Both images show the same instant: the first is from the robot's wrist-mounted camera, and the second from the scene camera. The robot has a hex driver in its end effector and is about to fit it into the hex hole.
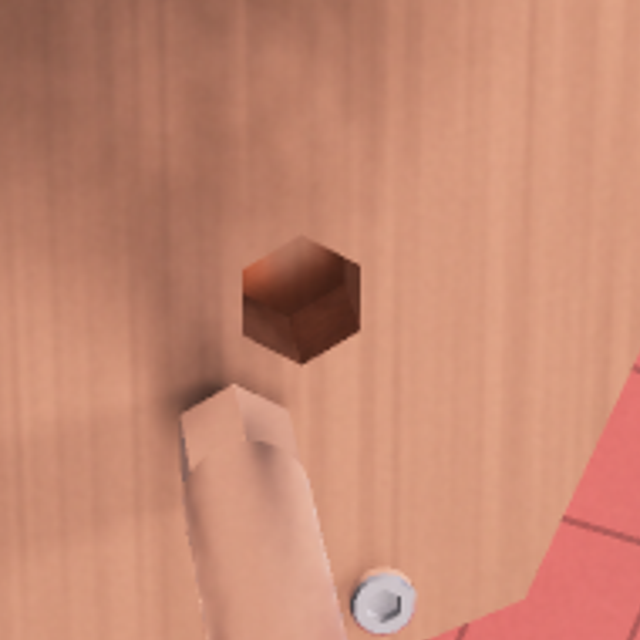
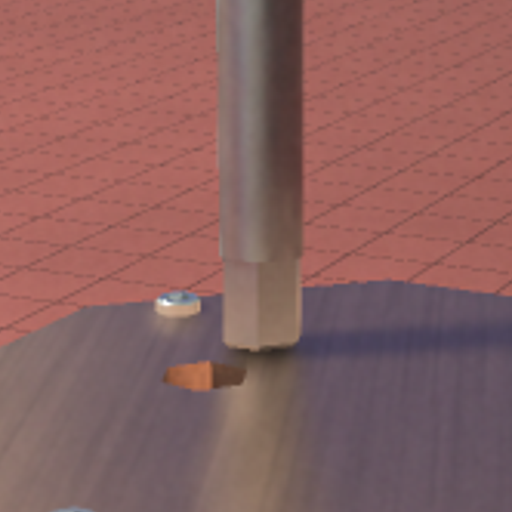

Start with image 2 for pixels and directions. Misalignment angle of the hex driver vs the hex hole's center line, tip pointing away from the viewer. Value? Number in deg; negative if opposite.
-6
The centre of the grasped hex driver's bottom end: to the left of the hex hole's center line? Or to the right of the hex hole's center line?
Right
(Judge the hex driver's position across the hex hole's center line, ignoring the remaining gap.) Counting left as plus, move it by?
6.4 mm
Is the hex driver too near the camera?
No
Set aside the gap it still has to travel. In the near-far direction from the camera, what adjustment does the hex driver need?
Move it nearer the camera.
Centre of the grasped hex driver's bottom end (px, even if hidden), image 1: (233, 437)
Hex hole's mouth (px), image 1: (301, 300)
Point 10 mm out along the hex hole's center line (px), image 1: (314, 344)
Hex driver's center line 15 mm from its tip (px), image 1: (253, 530)
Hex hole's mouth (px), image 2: (204, 375)
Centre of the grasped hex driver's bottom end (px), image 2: (262, 343)
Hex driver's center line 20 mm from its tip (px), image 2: (261, 164)
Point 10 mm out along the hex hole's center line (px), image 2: (203, 286)
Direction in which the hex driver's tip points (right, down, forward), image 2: [0.02, 0.96, 0.27]
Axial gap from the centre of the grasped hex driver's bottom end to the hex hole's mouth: 0.6 mm
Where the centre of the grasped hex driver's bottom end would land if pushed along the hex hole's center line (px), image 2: (262, 348)
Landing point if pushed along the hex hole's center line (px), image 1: (233, 434)
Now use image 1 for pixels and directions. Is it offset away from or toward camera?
Away
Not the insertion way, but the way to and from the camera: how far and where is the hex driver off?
8.9 mm too far from the camera
